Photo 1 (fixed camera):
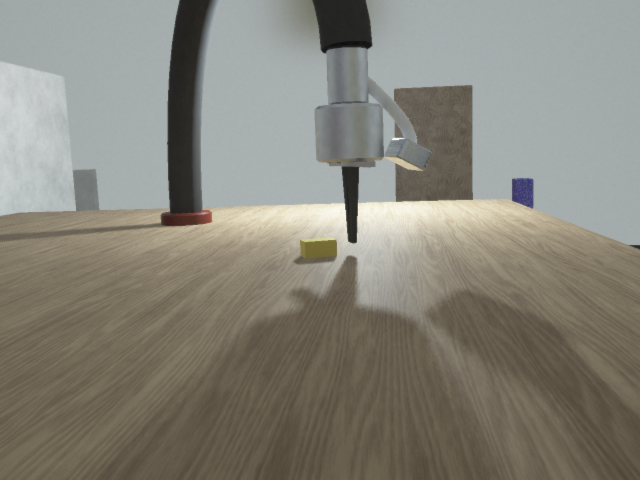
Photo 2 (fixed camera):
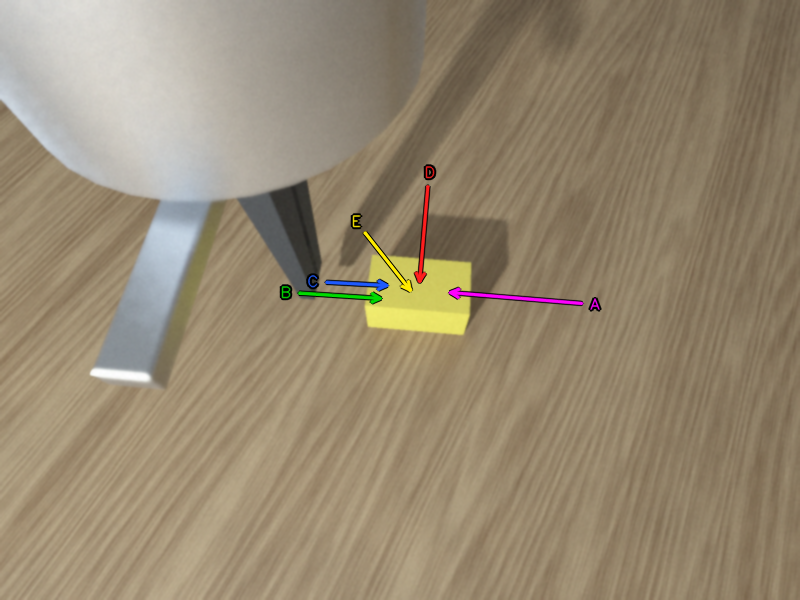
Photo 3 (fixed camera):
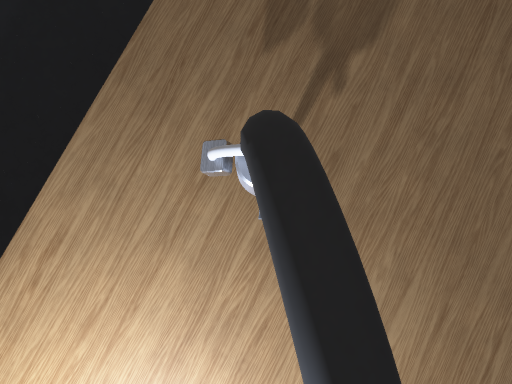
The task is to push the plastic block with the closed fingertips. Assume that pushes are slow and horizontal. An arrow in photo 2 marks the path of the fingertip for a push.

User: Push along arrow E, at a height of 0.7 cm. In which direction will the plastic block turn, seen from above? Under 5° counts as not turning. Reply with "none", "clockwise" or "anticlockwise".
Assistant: anticlockwise
